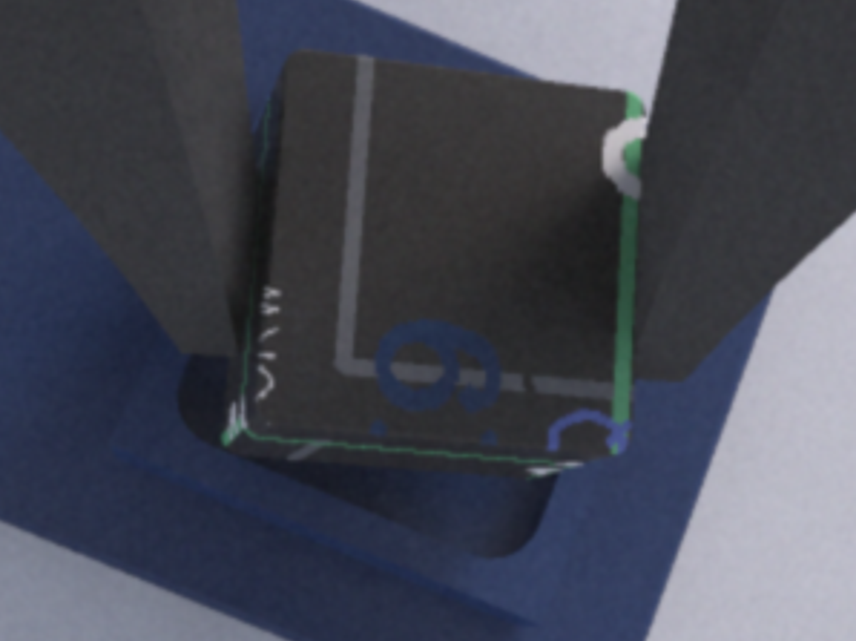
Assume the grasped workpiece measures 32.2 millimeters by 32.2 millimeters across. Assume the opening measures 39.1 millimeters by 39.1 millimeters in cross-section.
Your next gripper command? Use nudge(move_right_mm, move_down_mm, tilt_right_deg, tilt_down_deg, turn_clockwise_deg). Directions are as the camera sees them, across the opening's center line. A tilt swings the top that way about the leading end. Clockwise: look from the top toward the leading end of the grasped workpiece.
nudge(2.4, 0.9, -6, -2, 19)
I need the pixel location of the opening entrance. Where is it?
(414, 323)
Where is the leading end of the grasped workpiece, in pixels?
(394, 307)
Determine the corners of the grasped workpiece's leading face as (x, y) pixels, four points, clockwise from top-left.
(248, 133), (557, 170), (540, 480), (220, 453)
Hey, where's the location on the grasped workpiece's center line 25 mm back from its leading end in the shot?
(448, 260)
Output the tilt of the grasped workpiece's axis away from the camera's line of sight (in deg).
14°
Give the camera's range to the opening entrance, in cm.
18.2 cm
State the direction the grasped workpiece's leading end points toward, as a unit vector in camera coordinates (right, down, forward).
[-0.22, 0.18, 0.96]
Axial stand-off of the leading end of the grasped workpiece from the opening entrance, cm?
Unclear from nearly end-on: about 0.00 to 1.90 cm. A side view would help.
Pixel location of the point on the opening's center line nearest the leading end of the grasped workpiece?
(418, 316)
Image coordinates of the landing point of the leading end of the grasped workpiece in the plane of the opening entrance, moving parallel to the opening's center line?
(391, 314)
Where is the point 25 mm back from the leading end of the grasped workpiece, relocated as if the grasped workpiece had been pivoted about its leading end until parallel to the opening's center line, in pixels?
(419, 248)
